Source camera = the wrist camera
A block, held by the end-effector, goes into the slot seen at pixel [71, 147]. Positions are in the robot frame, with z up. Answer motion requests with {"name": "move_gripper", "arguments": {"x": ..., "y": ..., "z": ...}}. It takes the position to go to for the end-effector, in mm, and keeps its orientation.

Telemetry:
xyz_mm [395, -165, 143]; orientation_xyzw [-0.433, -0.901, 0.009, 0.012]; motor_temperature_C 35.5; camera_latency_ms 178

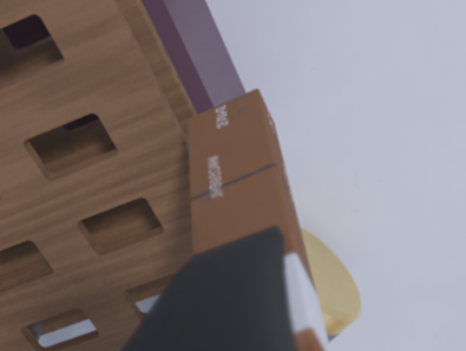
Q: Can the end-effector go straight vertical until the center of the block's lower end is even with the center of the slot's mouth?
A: {"name": "move_gripper", "arguments": {"x": 395, "y": -165, "z": 141}}
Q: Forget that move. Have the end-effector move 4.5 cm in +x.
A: {"name": "move_gripper", "arguments": {"x": 440, "y": -165, "z": 143}}
